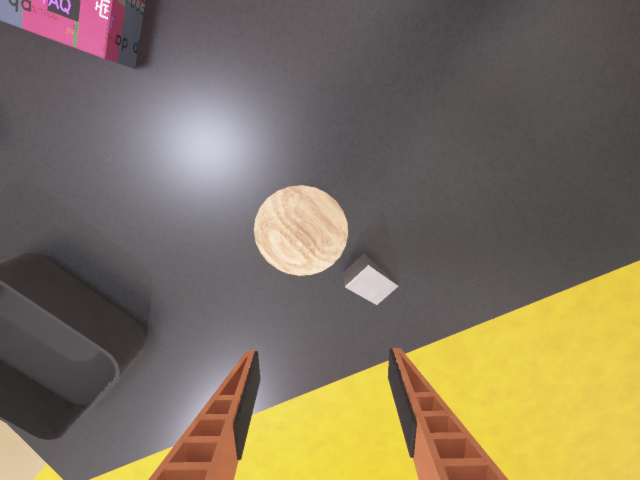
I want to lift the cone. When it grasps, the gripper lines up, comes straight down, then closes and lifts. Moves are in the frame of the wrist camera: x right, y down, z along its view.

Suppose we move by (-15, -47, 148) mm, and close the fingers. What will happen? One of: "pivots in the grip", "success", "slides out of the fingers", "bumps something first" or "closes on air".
bumps something first

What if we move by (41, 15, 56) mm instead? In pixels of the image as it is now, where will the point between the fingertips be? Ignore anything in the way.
(391, 353)

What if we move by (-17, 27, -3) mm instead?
(282, 432)
